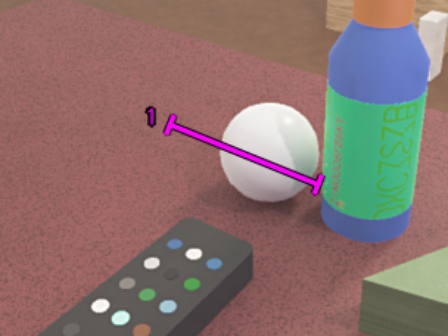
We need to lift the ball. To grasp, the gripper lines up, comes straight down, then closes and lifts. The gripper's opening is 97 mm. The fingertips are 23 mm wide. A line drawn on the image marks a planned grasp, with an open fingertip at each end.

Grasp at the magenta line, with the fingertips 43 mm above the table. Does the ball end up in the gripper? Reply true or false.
false
